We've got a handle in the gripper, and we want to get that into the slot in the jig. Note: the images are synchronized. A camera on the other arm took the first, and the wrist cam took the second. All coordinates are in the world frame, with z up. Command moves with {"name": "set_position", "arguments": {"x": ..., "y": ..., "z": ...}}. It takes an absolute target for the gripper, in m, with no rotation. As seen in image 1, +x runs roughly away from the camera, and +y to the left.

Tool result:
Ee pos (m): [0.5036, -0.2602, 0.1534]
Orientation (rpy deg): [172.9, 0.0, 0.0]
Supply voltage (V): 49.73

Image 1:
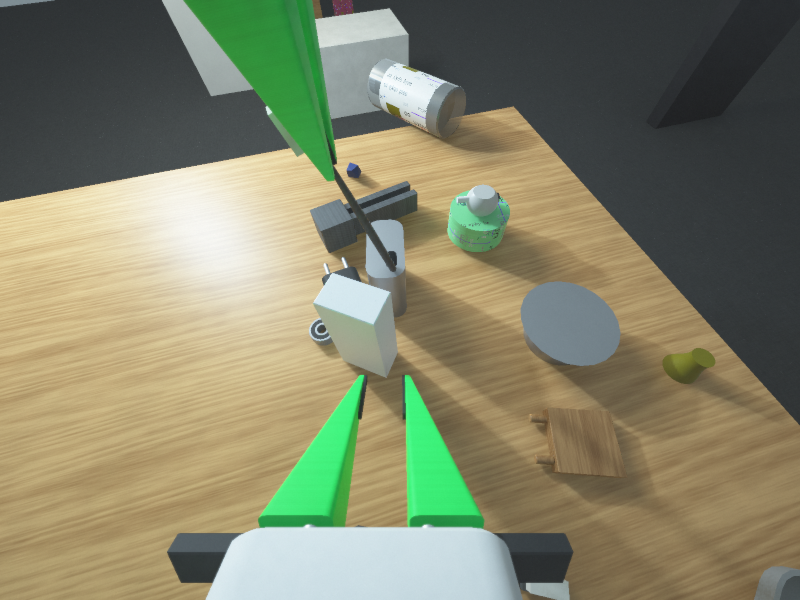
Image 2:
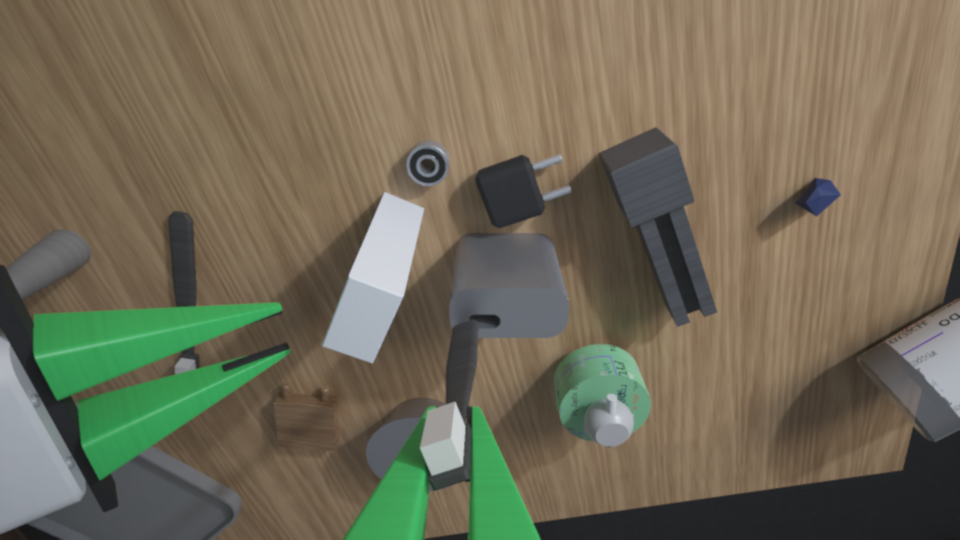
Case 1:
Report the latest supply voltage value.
49.73 V

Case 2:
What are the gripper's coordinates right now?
[0.5036, -0.2602, 0.1534]

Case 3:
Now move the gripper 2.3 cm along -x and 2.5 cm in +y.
{"name": "set_position", "arguments": {"x": 0.4806, "y": -0.2352, "z": 0.1534}}
